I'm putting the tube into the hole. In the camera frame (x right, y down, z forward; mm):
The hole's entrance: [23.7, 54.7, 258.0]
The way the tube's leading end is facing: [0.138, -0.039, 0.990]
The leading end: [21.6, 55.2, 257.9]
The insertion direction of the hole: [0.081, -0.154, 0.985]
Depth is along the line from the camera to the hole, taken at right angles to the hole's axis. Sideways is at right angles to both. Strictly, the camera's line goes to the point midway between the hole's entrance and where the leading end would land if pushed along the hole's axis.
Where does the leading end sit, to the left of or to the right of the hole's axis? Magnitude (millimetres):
left, 2.1 mm
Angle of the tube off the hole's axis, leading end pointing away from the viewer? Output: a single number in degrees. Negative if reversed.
7
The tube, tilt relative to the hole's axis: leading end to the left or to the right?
right
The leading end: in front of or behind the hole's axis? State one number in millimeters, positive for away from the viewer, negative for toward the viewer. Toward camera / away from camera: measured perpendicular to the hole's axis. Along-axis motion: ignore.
0.4
